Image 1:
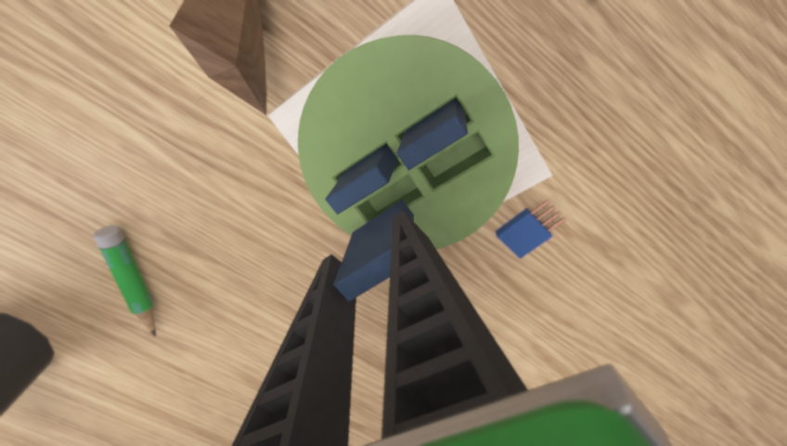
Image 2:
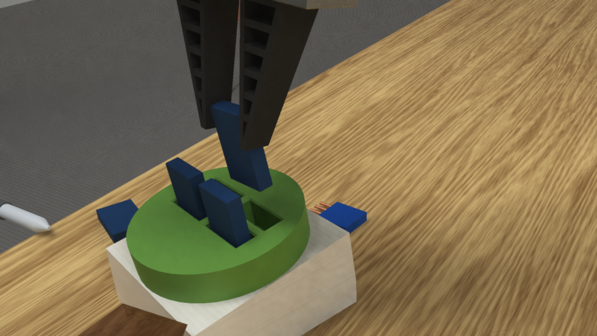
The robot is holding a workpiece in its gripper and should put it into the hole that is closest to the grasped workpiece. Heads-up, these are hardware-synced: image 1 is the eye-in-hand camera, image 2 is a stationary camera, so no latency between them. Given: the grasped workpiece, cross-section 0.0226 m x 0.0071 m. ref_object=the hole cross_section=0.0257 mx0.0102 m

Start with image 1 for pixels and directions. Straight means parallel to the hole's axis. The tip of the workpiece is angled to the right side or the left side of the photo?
It is angled to the left side.

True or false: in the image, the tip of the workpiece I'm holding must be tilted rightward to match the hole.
True

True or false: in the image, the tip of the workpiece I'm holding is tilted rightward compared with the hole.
False

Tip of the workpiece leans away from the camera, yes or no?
Yes

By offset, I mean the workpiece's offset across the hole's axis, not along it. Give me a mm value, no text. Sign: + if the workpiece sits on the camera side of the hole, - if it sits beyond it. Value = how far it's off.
-1.1

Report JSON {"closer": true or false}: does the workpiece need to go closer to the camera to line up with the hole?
{"closer": true}
